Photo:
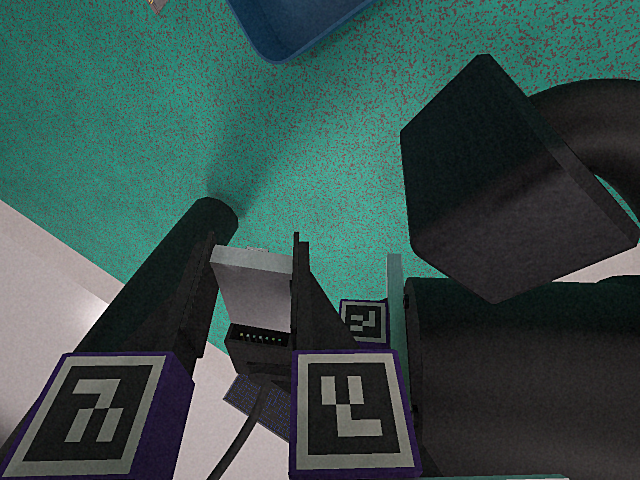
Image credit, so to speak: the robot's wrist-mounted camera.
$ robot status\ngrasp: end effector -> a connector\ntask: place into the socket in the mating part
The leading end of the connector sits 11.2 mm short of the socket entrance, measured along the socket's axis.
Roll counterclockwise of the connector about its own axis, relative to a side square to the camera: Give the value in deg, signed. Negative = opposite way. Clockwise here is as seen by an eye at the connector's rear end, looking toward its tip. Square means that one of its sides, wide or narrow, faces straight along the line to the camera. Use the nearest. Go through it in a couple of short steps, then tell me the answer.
Across its tip, its midline runs from (234, 316) to (294, 326)
Square to the camera, that would run from (232, 328) to (294, 314)
So it's rolled about 25° clockwise
So: -25

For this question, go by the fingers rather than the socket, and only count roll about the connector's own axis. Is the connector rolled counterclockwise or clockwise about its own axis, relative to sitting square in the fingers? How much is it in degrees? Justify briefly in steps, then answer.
Across its tip, its midline runs from (234, 316) to (294, 326)
Square in the fingers, that would run from (232, 321) to (294, 321)
So it's rolled about 11° clockwise
So: Clockwise, 11°

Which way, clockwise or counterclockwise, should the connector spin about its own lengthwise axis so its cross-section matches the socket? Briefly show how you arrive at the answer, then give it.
Across its tip, its midline runs from (234, 316) to (294, 326)
Matched to the socket, that would run from (233, 317) to (294, 325)
So it's rolled about 2° clockwise
So: Counterclockwise

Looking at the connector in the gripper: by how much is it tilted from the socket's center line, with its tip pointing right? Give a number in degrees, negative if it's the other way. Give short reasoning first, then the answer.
Tip at (263, 321)
20 mm back along its center line: (255, 276)
If it were straight, that would be at (255, 276)
The difference has a component of 0.0 px left
At about 4.5 px/mm, that's 0.0 / 4.5 = 0.0 mm
Its rear end leans asin(0.0 / 20) = 0° that way
So: 0

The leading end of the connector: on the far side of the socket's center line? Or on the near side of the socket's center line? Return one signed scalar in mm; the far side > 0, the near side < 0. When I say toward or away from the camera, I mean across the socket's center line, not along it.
-2.4

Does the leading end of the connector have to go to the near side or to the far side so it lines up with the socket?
Far side

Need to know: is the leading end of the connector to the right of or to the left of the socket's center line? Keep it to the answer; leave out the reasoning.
Right

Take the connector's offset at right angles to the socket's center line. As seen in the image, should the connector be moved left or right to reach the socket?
Left
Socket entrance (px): (260, 334)
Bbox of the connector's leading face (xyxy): [231, 309, 296, 333]
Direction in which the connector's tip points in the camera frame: [-0.03, 0.69, 0.73]
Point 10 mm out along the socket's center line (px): (256, 317)
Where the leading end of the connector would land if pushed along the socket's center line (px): (267, 340)
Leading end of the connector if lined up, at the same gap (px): (255, 315)
